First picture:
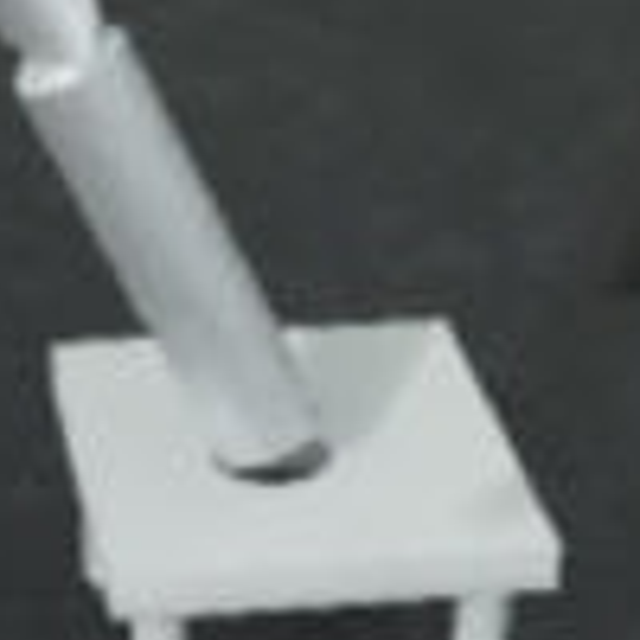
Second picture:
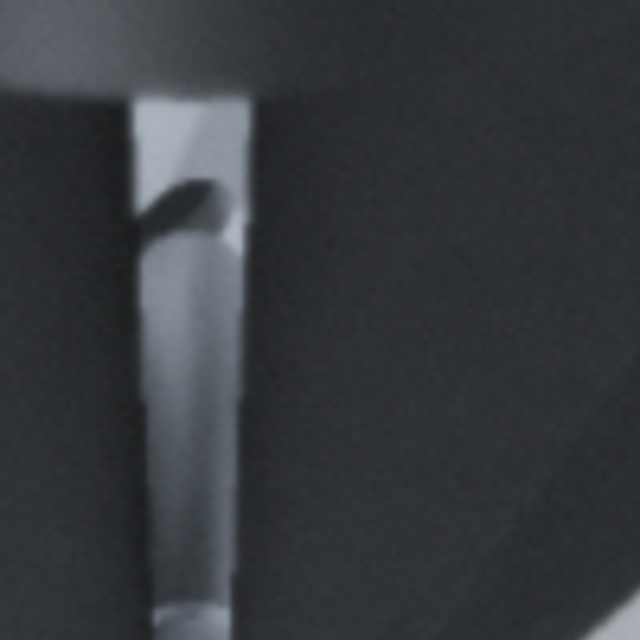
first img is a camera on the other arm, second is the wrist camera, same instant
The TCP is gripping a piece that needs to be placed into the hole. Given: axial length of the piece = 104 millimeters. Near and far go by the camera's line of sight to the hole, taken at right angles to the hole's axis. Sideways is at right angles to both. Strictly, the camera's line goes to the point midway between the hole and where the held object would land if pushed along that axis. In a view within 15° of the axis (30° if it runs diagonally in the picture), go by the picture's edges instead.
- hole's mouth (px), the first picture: (271, 455)
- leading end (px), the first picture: (273, 439)
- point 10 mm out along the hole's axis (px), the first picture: (273, 367)
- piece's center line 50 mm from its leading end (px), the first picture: (49, 22)
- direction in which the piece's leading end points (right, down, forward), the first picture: [0.46, 0.78, 0.43]
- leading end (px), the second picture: (192, 262)
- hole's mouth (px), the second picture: (181, 225)
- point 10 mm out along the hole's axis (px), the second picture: (223, 294)
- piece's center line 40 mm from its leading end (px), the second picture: (192, 583)
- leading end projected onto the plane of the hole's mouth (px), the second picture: (179, 241)
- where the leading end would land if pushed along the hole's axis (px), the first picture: (272, 466)
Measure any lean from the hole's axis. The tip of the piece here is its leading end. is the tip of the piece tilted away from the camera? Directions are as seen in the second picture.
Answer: yes
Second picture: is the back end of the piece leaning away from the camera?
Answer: no
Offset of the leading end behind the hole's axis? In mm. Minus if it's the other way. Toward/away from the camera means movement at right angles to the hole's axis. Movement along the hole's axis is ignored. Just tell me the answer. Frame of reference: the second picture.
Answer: 2.0
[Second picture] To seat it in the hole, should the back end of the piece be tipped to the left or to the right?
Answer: right
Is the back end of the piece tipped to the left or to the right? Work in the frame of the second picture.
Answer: left
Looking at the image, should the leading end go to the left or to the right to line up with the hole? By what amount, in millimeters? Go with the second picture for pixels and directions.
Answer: right, 1.0 mm
